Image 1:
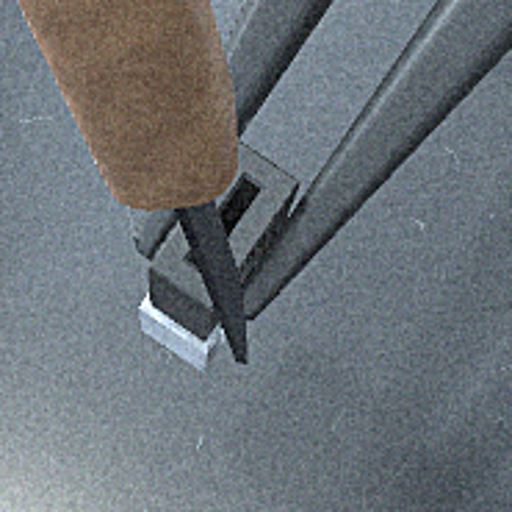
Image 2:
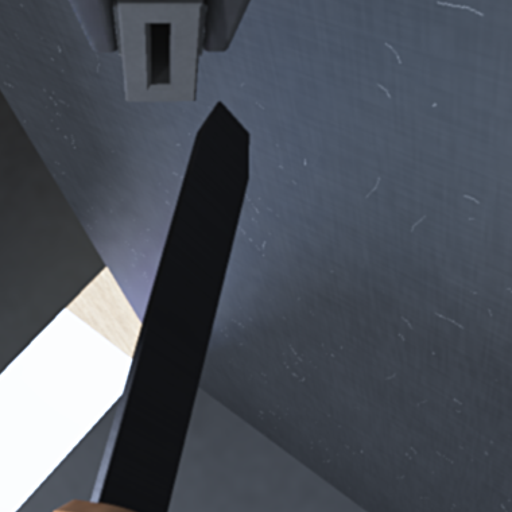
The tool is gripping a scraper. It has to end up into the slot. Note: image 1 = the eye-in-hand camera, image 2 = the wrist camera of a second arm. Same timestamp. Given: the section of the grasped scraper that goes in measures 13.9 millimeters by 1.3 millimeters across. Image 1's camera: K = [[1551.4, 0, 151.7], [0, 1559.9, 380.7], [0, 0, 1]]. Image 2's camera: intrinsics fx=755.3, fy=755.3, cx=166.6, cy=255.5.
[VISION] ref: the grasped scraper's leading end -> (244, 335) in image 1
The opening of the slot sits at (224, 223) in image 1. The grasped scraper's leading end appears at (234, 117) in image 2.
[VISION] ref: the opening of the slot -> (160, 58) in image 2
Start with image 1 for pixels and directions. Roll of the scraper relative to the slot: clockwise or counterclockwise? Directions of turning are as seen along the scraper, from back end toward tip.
counterclockwise

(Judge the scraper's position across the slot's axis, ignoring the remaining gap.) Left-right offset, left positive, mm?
-3 mm

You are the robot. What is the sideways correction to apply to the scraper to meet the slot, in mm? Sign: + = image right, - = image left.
-3 mm

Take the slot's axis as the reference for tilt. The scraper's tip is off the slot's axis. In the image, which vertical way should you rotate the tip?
Up

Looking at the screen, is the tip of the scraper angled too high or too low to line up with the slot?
Too low

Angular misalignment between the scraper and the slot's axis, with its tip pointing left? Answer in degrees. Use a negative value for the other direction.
-9.7

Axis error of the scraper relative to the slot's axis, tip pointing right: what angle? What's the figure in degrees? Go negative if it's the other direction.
9.7

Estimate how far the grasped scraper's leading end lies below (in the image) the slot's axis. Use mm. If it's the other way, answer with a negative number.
18

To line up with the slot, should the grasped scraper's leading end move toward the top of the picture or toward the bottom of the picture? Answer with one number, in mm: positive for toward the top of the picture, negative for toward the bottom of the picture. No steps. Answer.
18
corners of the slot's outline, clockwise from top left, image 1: (245, 176), (261, 188), (203, 271), (187, 259)
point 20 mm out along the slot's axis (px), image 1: (229, 196)
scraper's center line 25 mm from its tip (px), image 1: (222, 275)
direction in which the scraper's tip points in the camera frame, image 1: [0.18, 0.30, 0.94]
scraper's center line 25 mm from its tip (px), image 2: (200, 245)
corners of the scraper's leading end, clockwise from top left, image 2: (217, 101), (220, 100), (249, 133), (246, 134)
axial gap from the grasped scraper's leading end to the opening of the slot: 3 mm
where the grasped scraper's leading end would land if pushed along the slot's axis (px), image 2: (233, 104)
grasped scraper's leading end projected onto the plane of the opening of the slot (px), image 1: (243, 337)
